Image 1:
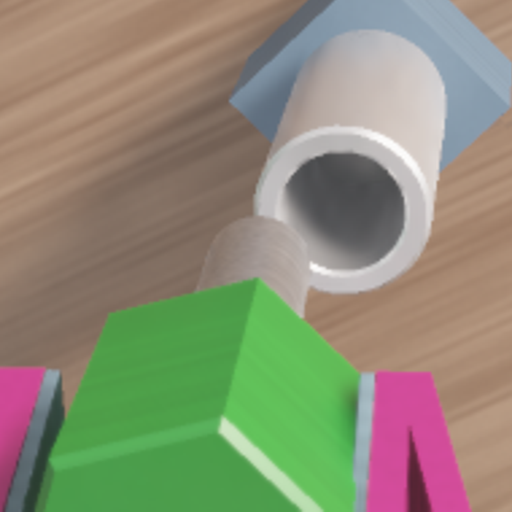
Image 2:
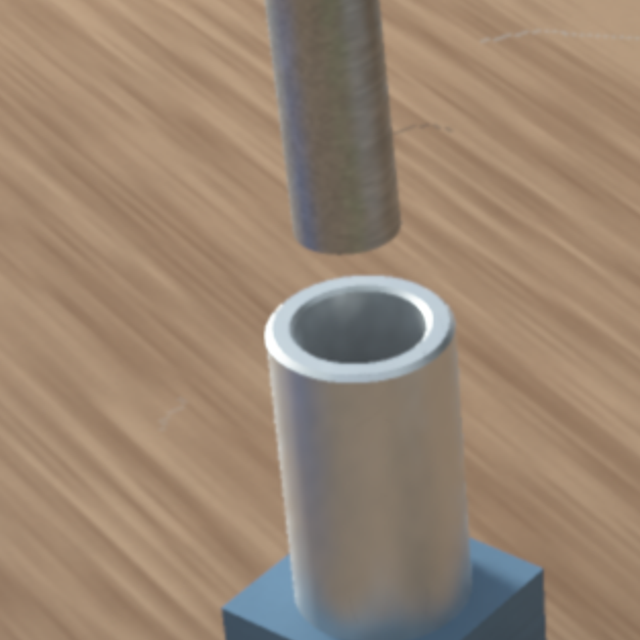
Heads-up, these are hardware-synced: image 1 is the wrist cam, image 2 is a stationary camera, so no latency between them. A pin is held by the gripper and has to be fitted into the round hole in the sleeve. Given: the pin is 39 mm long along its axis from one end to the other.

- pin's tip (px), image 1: [258, 266]
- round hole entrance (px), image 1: [342, 213]
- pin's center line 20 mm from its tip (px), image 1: [223, 404]
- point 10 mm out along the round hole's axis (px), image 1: [328, 270]
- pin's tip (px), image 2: [347, 227]
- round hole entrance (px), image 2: [360, 324]
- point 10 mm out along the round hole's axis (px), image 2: [349, 201]
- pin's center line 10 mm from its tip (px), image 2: [332, 93]
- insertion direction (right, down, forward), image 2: [0.01, 0.77, 0.64]
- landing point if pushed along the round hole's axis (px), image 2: [359, 362]
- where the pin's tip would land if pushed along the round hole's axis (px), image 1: [279, 204]
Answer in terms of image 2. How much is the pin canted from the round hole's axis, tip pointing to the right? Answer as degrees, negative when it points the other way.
+1
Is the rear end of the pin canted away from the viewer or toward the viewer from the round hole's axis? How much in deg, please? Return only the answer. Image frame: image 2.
away, 2 degrees
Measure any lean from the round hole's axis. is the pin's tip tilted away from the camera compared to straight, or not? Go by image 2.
no
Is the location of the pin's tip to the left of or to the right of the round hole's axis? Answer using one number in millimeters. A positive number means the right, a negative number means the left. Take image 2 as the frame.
-0.3
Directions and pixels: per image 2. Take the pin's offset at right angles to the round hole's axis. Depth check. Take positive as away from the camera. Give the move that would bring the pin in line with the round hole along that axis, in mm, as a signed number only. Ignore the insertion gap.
+4.7
